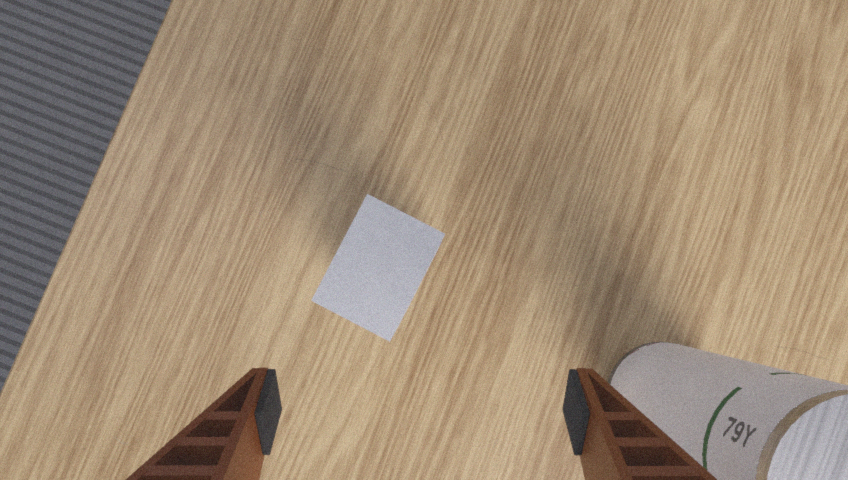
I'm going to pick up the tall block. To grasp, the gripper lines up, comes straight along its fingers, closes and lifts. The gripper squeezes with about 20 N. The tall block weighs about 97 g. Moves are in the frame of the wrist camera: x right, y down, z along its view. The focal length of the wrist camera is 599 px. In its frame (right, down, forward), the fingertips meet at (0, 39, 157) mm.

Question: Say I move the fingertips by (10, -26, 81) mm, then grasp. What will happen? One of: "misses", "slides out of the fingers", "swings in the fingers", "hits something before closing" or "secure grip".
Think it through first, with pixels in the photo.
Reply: Open fingertips: (353, 273) and (542, 273)
Their height above the table: 52 mm
Way in: a finger hits the tall block at (342, 310).
Answer: hits something before closing
